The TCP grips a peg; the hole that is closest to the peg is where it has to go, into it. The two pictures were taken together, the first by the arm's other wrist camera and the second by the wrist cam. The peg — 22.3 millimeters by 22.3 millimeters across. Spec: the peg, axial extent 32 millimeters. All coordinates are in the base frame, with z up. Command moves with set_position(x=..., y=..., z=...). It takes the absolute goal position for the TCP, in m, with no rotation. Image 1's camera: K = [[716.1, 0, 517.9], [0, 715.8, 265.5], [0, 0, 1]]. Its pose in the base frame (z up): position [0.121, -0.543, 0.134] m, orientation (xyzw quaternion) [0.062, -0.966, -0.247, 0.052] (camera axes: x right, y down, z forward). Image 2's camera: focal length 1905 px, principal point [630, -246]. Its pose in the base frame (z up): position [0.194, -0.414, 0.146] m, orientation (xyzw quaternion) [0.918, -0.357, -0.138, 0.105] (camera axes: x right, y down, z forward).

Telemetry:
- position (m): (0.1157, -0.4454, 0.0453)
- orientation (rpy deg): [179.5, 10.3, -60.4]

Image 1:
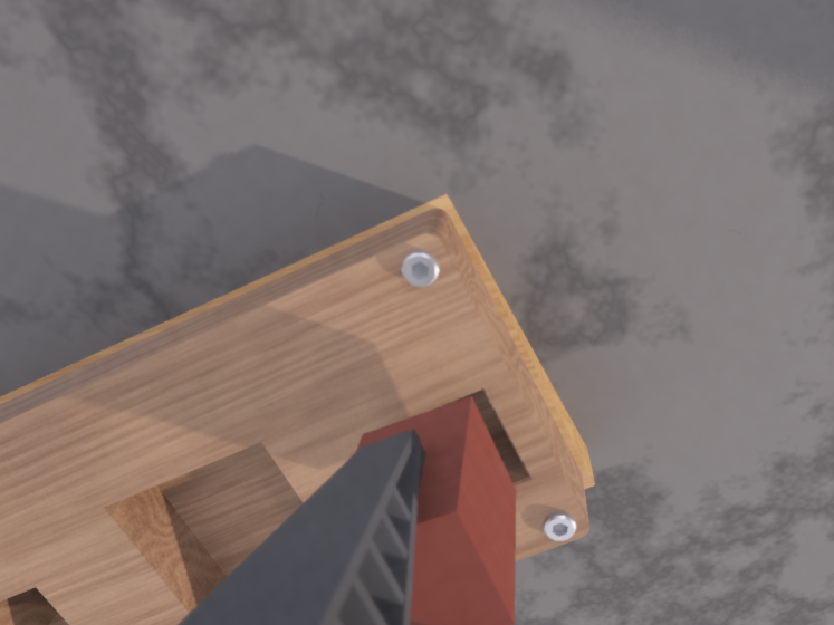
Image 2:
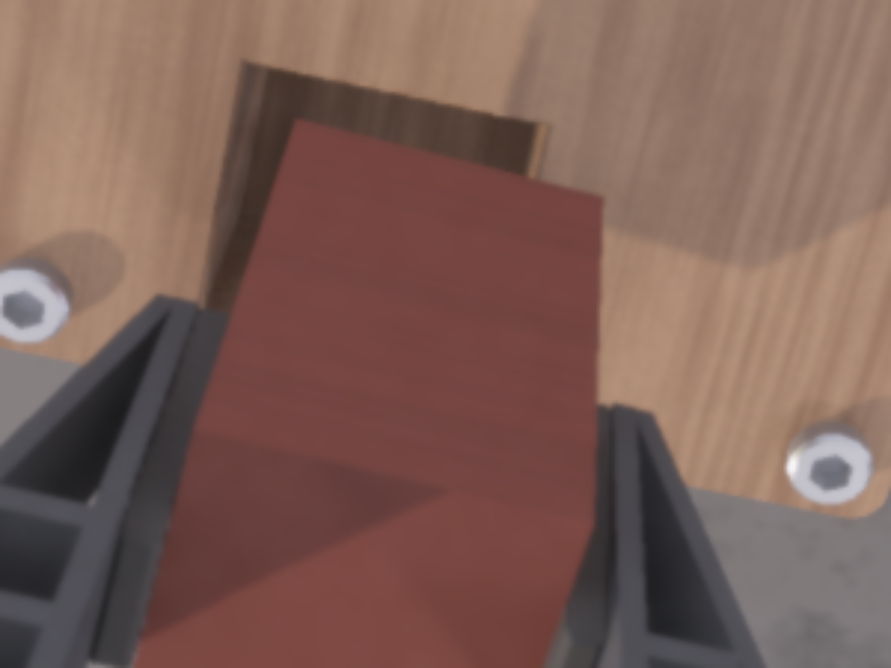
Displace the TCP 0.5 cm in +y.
set_position(x=0.1157, y=-0.4404, z=0.0453)

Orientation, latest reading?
[179.5, 10.3, -60.4]

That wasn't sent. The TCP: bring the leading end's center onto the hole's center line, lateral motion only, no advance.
set_position(x=0.1130, y=-0.4422, z=0.0460)
